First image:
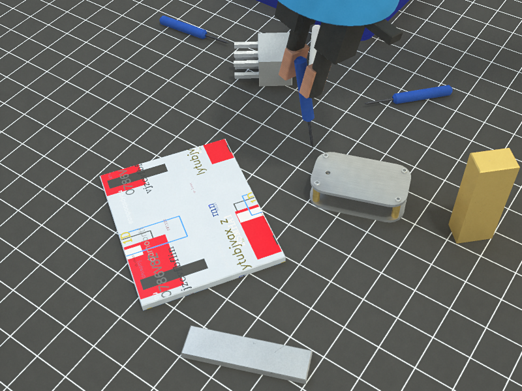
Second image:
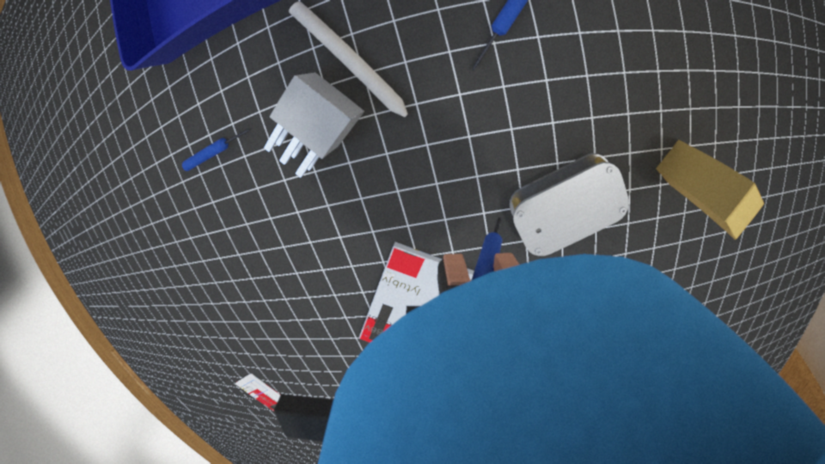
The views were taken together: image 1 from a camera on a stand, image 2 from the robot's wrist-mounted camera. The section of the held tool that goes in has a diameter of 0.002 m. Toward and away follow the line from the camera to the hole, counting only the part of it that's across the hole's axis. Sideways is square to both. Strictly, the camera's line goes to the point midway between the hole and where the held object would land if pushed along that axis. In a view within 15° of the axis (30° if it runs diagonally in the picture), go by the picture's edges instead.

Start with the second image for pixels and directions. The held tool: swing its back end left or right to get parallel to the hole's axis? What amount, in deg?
right, 11°
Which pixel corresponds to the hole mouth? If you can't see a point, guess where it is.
(538, 231)
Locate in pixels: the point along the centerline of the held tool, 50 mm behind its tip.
(485, 269)
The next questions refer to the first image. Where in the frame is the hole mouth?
(327, 172)
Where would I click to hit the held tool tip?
(312, 147)
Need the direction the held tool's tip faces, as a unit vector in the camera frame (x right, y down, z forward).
[0.16, 0.75, 0.64]
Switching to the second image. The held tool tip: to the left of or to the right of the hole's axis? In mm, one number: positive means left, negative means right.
18.1
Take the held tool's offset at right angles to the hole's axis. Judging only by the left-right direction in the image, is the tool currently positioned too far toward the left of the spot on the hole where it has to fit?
Yes
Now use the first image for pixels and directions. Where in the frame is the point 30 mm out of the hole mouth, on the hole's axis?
(330, 141)
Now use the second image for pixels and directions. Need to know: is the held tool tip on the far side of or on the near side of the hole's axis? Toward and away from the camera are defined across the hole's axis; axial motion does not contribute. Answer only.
near side
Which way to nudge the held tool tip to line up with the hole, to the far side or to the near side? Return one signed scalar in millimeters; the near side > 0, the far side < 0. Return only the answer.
-16.6
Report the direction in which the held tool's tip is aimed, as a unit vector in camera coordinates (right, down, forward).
[0.34, -0.46, 0.82]
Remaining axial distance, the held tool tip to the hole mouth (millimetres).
1.6 mm
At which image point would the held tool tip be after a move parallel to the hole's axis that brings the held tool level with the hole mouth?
(499, 215)
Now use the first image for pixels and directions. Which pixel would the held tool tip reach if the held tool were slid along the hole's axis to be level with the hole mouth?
(312, 149)
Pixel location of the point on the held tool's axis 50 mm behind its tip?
(304, 87)
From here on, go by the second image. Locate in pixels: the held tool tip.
(499, 217)
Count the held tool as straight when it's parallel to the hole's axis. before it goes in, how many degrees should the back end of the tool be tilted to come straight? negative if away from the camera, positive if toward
-5°
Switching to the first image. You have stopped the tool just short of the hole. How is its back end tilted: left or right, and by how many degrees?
Left, 9°
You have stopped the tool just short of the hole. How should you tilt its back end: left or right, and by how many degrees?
Right, 9°
